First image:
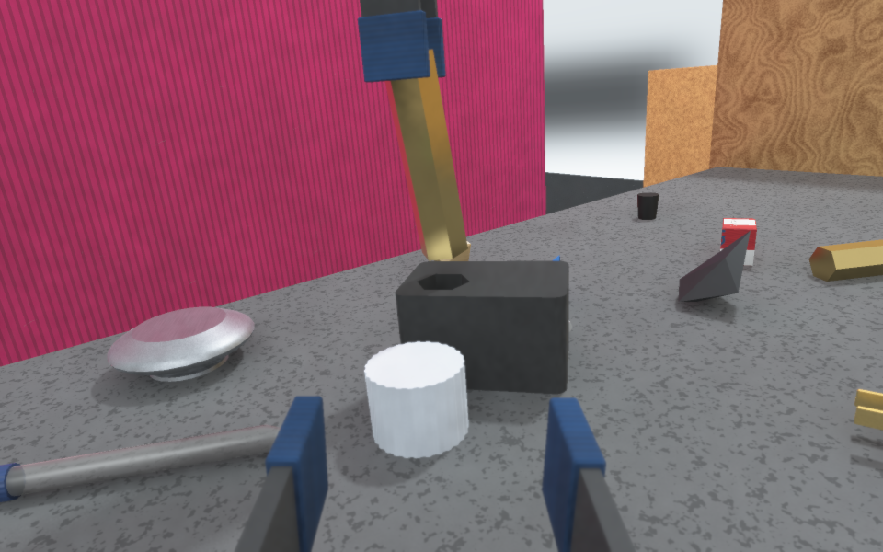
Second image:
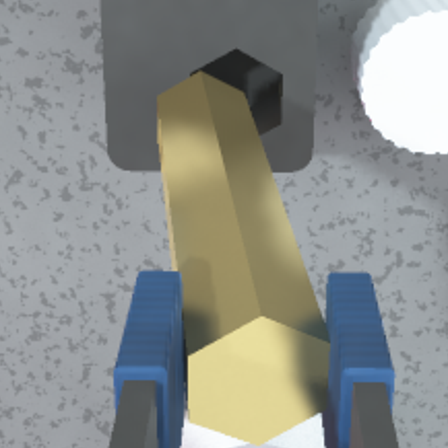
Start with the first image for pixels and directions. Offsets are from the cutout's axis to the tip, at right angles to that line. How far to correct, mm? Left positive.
2 mm
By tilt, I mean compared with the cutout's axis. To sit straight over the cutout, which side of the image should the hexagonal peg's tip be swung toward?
Left
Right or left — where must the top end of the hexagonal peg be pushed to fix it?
It must be pushed to the right.
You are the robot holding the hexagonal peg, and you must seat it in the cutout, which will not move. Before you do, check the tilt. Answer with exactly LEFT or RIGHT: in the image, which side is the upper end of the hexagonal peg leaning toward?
LEFT
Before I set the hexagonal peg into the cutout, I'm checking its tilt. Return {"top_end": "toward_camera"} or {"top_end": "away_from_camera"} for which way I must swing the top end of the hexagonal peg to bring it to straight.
{"top_end": "away_from_camera"}
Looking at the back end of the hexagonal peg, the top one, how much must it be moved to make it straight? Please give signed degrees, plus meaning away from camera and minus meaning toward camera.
+7°
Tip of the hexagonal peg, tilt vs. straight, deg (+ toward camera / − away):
-7°
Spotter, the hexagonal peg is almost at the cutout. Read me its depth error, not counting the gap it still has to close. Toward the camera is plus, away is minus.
-7 mm
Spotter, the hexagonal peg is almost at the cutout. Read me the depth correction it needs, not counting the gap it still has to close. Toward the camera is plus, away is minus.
+7 mm
